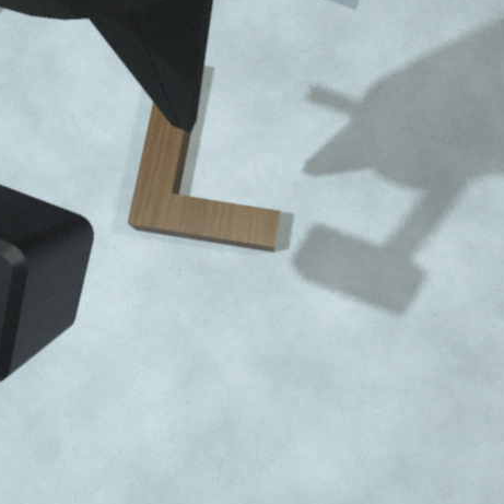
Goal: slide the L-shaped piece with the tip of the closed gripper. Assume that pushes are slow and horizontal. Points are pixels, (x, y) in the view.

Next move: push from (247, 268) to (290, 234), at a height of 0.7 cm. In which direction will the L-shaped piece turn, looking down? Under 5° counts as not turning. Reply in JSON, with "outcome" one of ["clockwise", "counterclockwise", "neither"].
{"outcome": "counterclockwise"}
